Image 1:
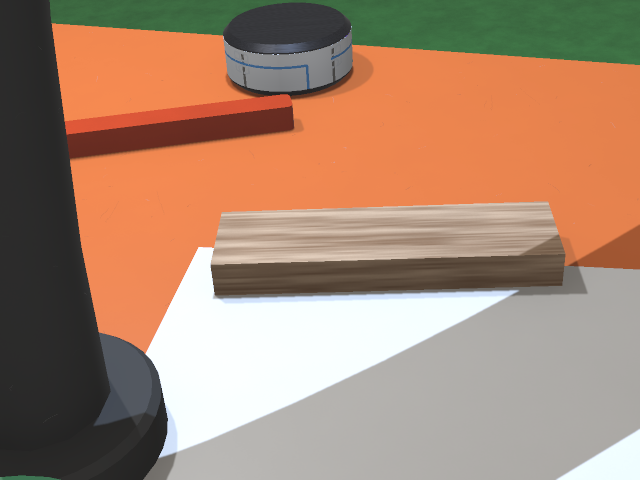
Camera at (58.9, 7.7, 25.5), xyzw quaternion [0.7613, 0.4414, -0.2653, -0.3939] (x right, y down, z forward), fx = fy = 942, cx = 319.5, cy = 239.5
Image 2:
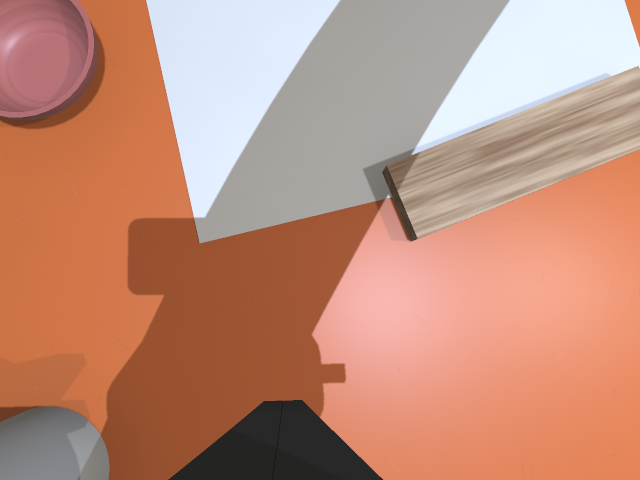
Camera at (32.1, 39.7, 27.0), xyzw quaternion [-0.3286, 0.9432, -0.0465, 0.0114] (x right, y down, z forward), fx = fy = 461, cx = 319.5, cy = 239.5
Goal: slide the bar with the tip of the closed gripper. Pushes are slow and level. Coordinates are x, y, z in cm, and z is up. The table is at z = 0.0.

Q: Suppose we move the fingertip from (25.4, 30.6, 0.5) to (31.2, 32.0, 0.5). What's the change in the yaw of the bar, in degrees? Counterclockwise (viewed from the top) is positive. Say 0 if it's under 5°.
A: -17
